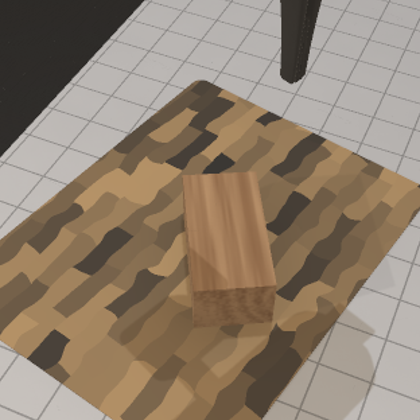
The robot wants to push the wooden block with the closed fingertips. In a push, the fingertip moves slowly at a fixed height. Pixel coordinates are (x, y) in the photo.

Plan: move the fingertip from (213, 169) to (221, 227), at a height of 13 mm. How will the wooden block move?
It slides along with almost no turn.
